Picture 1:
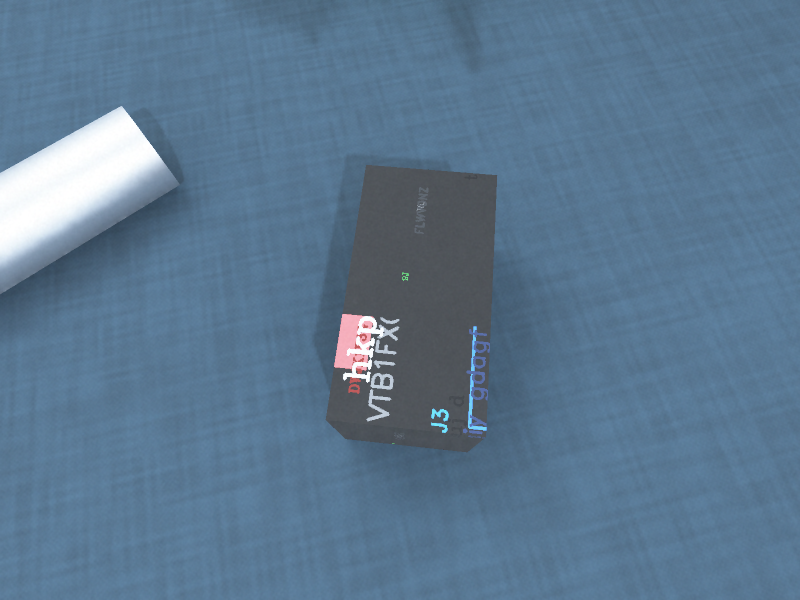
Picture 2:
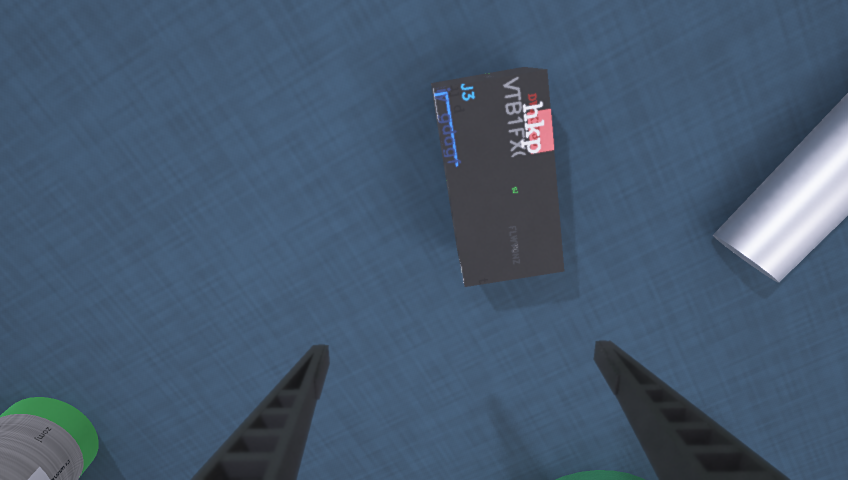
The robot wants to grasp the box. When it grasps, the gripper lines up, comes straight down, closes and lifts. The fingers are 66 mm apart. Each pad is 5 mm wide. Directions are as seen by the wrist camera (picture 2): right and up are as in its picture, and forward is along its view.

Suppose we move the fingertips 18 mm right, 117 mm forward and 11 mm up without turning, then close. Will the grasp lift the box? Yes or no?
No

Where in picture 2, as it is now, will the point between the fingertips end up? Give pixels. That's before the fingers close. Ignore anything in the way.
[482, 275]

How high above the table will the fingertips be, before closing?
27 mm

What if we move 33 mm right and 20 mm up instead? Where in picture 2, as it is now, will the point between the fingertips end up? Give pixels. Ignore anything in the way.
[594, 273]

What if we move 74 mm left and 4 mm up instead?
[165, 334]

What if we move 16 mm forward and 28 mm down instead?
[457, 439]

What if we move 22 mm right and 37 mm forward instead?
[522, 327]
